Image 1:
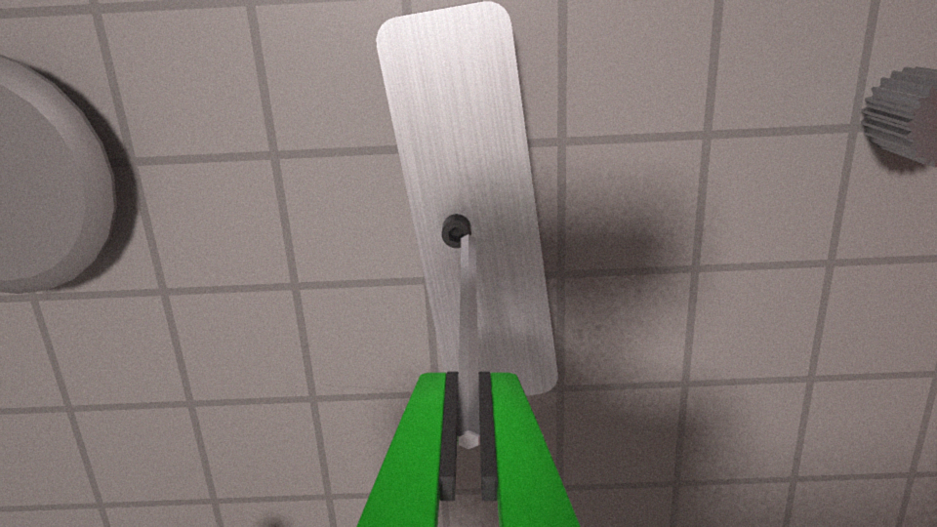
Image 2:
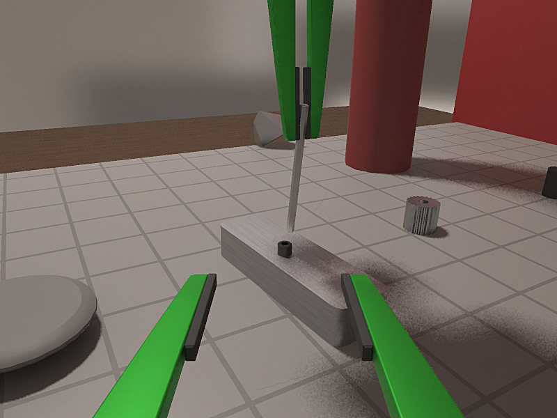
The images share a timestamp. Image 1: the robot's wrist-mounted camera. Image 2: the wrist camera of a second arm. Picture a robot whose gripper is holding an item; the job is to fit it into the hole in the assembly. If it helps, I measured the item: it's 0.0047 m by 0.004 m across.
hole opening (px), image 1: (456, 234)
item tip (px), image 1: (468, 241)
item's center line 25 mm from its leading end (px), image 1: (468, 288)
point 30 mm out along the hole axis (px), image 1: (454, 275)
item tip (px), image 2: (289, 231)
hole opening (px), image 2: (284, 243)
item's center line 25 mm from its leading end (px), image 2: (294, 194)
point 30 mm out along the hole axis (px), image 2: (286, 196)
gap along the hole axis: 7.3 mm
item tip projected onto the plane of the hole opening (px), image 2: (289, 242)
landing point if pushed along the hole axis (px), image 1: (468, 232)
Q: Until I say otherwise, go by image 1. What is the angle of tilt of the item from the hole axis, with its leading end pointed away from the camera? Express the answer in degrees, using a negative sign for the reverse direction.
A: -8
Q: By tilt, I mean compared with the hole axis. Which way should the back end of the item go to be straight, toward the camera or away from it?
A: Toward the camera, by 8°.
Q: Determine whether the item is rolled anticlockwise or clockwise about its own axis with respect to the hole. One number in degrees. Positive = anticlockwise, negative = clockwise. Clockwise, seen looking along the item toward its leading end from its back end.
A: -9
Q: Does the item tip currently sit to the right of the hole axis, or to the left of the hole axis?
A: right
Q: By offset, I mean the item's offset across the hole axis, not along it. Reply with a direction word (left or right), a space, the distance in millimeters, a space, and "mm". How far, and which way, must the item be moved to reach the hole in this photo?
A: left 3.5 mm
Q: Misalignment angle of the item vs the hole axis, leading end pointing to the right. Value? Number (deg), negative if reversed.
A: 0
